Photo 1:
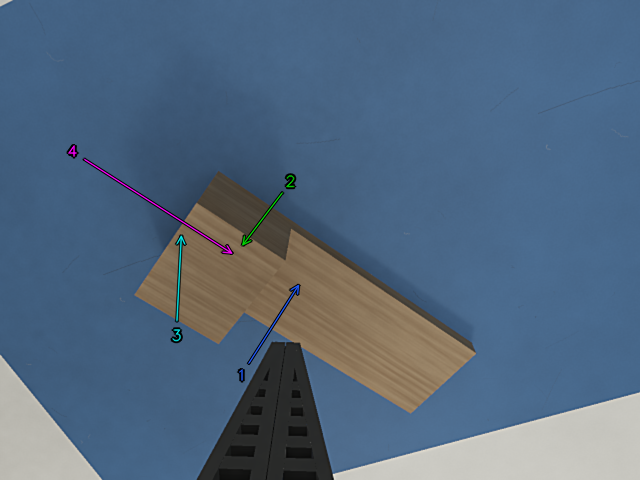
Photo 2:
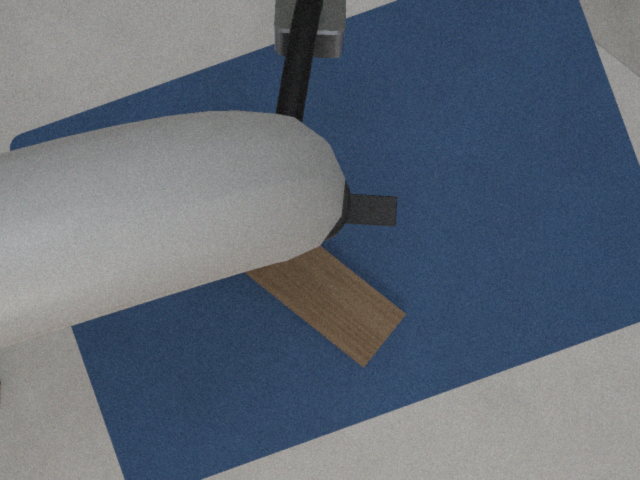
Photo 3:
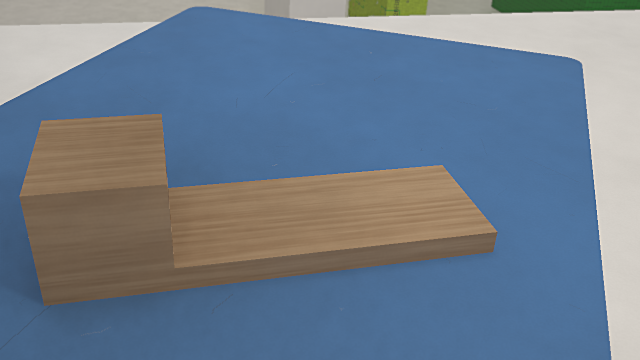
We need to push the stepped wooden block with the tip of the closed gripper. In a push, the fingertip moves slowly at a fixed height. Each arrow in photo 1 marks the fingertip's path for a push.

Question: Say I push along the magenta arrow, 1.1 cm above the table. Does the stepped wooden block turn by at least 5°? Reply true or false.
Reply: false

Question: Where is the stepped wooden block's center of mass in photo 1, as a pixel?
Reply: [276, 284]
